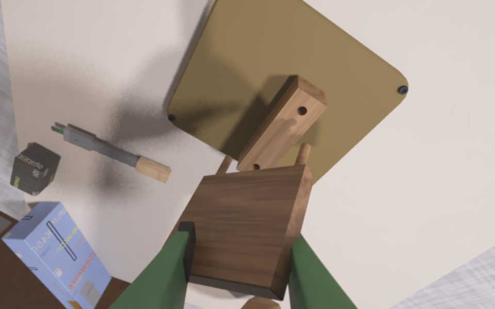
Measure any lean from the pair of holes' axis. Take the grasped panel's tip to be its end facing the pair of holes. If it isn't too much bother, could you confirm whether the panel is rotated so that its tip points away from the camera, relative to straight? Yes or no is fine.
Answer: No

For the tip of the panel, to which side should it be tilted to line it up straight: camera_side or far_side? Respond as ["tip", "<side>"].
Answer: ["tip", "far_side"]

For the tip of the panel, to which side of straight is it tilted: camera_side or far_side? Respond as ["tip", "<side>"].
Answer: ["tip", "camera_side"]

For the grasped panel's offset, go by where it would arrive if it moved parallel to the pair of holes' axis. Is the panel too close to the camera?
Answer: Yes.

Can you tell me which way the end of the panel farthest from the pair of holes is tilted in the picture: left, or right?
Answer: Left

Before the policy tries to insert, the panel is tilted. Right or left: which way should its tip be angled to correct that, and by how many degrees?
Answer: Left, 11 degrees

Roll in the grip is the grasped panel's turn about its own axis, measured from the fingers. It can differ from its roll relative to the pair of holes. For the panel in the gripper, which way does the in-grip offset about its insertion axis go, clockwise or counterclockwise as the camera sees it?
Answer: counterclockwise

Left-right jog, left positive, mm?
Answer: -6.0 mm

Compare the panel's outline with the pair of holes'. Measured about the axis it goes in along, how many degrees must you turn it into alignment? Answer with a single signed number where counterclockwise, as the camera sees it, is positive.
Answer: +31 degrees

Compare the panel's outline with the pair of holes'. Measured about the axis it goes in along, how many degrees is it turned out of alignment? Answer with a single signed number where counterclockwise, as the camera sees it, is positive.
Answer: -31 degrees

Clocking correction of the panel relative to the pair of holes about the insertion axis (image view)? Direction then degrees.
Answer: CCW 31 deg
